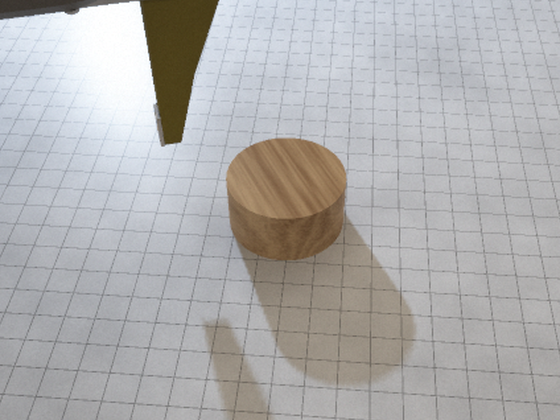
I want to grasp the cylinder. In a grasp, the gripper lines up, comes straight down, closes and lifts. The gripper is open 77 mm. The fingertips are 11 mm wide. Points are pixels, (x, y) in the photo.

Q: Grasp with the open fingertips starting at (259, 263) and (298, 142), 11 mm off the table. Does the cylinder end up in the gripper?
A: Yes
